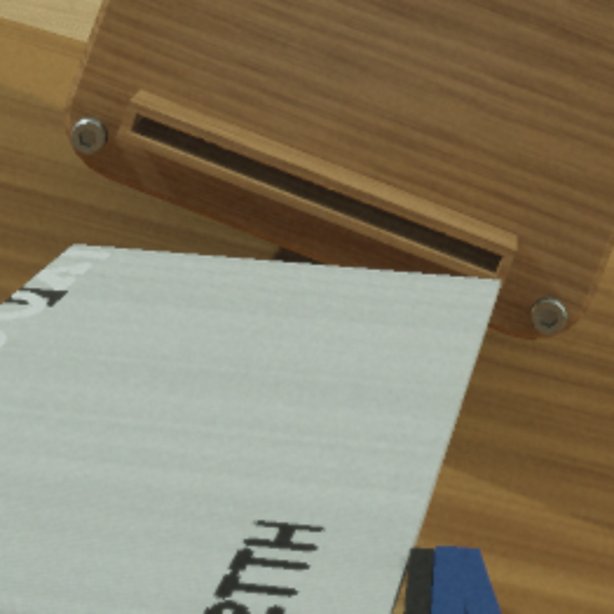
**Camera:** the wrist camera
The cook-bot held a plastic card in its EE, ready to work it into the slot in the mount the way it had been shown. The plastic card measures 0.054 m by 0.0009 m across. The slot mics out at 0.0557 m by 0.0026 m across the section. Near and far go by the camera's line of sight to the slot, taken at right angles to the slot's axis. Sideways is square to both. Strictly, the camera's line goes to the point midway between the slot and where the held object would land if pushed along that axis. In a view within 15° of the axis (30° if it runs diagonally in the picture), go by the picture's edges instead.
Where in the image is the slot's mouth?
[315, 194]
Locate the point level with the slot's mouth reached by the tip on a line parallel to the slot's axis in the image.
[317, 192]
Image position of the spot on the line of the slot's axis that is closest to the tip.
[281, 266]
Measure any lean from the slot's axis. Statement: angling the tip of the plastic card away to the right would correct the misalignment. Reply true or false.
false
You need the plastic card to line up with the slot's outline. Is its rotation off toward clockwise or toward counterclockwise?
It's off toward counterclockwise.
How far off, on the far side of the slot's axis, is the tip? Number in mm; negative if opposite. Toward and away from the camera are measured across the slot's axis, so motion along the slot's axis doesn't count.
0
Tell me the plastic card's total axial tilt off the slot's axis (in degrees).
5°
